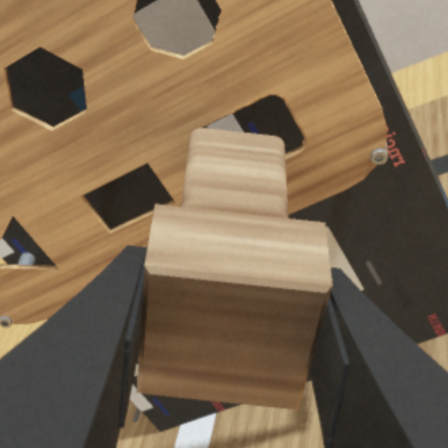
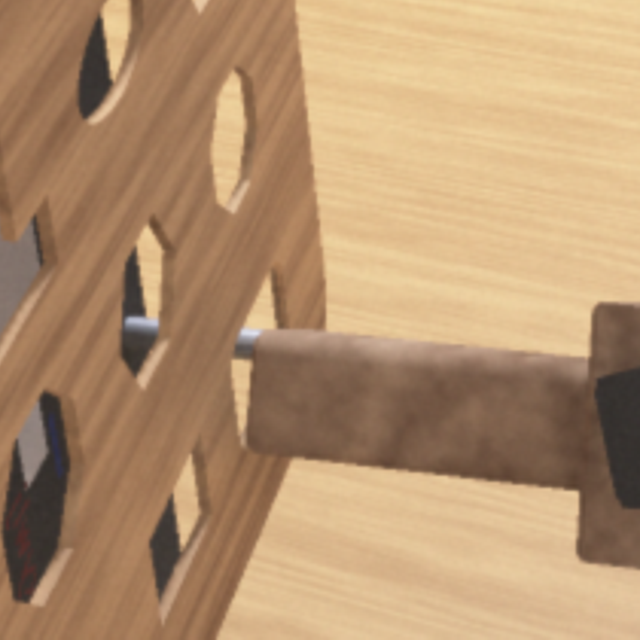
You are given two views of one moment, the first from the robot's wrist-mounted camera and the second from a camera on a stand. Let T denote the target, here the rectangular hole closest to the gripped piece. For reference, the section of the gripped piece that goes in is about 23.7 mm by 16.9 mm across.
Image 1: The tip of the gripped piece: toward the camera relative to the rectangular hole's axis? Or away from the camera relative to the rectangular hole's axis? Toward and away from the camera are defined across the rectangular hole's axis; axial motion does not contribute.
Away

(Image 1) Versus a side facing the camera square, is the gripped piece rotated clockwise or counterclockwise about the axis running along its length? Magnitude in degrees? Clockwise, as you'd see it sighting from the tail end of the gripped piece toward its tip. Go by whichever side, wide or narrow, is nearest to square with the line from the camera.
Clockwise, 5 degrees

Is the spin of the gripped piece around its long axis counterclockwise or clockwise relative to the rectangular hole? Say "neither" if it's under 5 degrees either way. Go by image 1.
Clockwise

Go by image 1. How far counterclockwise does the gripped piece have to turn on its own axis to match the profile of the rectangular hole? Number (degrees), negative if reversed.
36
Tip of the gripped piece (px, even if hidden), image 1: (234, 159)
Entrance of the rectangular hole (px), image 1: (251, 140)
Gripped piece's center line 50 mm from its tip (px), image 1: (229, 285)
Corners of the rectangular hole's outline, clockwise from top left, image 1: (193, 134), (278, 91), (308, 146), (226, 184)
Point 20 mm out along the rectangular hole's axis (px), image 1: (250, 182)
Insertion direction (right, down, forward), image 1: [0.06, -0.65, 0.76]
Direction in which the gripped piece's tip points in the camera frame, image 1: [0.06, -0.65, 0.76]
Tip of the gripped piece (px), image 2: (271, 388)
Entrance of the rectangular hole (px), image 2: (261, 354)
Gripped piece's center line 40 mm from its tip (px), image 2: (553, 419)
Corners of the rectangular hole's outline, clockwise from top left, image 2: (278, 256), (290, 351), (244, 454), (231, 356)
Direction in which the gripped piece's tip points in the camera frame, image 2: [-0.94, -0.04, 0.34]
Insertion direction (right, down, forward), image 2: [-0.94, -0.04, 0.34]
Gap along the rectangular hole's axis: 2.9 mm
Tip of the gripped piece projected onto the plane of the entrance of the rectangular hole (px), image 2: (251, 386)
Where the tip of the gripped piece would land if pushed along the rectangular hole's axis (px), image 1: (234, 154)
